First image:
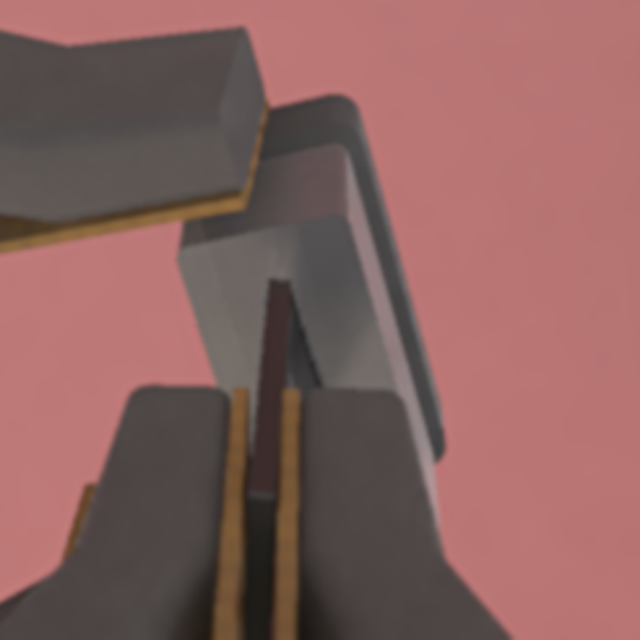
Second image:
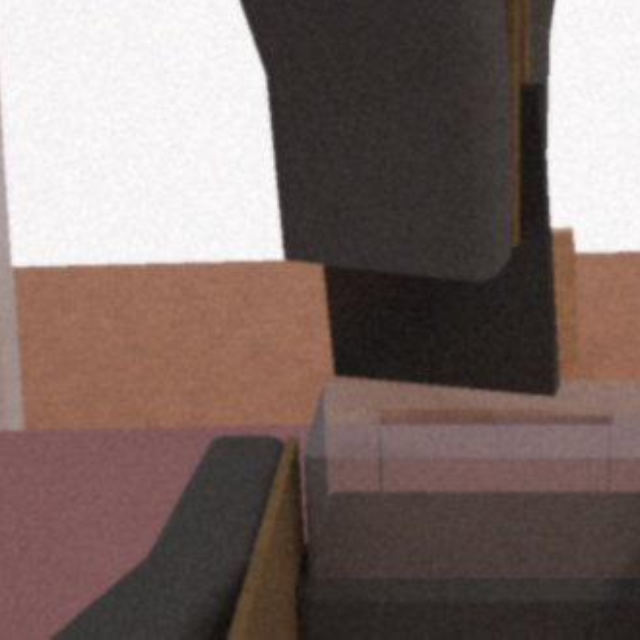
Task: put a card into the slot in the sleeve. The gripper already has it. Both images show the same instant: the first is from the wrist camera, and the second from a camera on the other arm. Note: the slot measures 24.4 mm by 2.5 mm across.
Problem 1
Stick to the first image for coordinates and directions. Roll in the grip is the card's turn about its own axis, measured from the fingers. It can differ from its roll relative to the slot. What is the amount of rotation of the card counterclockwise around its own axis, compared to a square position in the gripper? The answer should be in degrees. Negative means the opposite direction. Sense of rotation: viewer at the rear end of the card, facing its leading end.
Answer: -1

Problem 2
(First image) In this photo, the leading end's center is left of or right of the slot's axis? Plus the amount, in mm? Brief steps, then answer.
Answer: Leading end at [276, 398], slot at [312, 406]
Gap along the axis ≈ 5.0 mm
Pushed straight in, it lands at [277, 366]
Its miss has a component of 36.0 px left
Scale that way ≈ 10.78 px/mm
Offset = 36.0 / 10.78 = 3.3 mm
Final answer: 3.3 mm left

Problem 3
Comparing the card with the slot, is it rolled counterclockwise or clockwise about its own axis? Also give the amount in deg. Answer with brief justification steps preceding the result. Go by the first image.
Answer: Across its leading end, its midline runs from [264, 398] to [288, 399]
Matched to the slot, that would run from [265, 400] to [287, 396]
So it's rolled about 17° clockwise
Final answer: 17 degrees clockwise

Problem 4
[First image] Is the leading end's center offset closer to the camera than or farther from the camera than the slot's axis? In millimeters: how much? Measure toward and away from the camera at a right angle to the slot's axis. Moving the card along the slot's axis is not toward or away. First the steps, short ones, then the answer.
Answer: The first image: leading end at [276, 398], slot at [312, 406]
The second image: leading end at [445, 382], slot at [494, 416]
Let g be the gap along the axis, d the offset away from the first image's camera, and s the offset to the right in the first image
s ≈ -3.3 mm
In the first image it looks -0.7 mm out along the axis: 0.57 g + 0.82 d + 0.01 s = -0.7
In the second image it looks 3.5 mm out along the axis: 0.88 g - 0.14 d + 0.46 s = 3.5
Solving: g = 5.0 mm, d = -4.3 mm
Final answer: 4.3 mm closer

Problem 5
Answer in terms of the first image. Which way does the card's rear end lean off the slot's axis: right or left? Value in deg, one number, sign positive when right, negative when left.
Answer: -1

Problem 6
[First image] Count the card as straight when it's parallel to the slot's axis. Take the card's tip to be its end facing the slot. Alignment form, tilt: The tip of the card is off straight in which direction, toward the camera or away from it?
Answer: The tip is off straight by 3° away from the camera.

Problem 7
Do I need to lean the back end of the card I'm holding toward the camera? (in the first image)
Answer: No.
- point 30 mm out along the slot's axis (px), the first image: [312, 637]
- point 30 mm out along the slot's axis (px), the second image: [492, 144]
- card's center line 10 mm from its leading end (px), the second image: [438, 293]
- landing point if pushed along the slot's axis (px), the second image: [445, 426]

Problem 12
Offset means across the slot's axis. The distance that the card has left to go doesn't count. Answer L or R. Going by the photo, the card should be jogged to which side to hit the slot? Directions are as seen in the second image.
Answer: R
